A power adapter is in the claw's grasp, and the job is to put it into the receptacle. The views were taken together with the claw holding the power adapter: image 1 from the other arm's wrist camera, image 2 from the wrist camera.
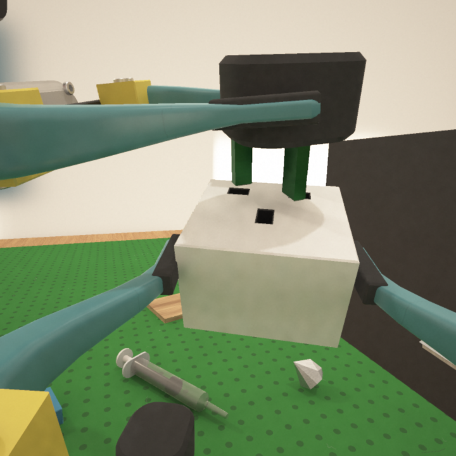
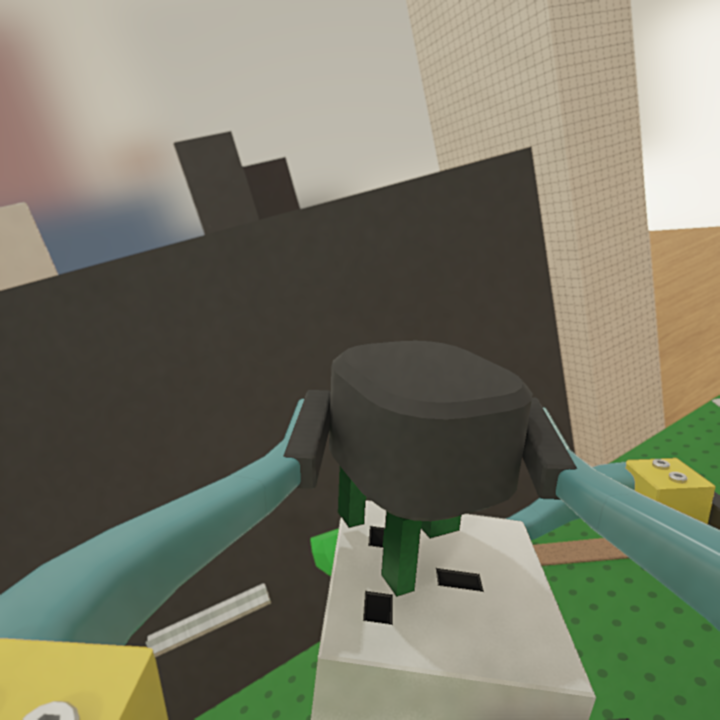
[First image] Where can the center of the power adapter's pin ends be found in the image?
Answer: (282, 188)
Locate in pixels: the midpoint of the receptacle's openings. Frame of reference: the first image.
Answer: (266, 205)
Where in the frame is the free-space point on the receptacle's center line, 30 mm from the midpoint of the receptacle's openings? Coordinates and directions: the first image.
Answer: (272, 113)
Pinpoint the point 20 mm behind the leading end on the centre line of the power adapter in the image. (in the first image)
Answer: (285, 127)
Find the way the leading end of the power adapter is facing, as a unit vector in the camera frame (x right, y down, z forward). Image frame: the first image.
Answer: [0.02, 0.88, 0.48]
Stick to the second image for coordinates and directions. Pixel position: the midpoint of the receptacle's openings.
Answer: (424, 574)
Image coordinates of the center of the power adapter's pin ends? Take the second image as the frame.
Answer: (410, 539)
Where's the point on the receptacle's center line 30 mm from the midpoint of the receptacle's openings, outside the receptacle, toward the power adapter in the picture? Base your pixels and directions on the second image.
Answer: (447, 447)
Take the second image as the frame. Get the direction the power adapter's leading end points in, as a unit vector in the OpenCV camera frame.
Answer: [-0.05, 0.95, 0.32]
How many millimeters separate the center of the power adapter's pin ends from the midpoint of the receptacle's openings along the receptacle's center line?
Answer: 4.9 mm
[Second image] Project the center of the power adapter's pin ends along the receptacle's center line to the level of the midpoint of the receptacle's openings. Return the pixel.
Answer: (407, 558)
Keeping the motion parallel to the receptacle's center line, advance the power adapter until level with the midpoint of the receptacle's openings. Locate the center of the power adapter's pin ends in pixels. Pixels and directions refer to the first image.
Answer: (281, 201)
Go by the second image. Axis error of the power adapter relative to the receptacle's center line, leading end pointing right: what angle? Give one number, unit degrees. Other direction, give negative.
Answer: 3
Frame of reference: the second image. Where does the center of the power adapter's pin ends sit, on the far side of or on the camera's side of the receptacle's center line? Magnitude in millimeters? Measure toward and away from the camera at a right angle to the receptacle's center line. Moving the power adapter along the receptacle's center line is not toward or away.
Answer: 4.1 mm to the far side
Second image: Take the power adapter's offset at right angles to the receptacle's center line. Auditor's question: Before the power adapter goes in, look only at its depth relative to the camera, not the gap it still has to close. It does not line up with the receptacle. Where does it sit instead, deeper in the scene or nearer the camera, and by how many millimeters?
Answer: Deeper in the scene, 4.1 mm
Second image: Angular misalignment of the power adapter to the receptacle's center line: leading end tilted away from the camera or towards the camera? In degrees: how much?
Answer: 2 deg away
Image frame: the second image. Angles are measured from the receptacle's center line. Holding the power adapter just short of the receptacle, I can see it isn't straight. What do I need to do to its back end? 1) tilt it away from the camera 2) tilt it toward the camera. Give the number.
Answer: 1
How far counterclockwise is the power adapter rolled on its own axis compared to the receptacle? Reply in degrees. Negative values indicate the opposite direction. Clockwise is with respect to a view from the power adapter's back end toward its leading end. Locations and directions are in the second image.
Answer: 29
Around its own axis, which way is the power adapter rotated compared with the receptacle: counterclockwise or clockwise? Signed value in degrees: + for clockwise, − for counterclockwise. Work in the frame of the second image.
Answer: -29
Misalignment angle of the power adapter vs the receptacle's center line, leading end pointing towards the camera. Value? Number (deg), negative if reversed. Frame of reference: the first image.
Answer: 4
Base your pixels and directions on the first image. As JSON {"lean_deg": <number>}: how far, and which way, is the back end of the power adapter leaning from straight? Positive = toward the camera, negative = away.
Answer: {"lean_deg": -4}
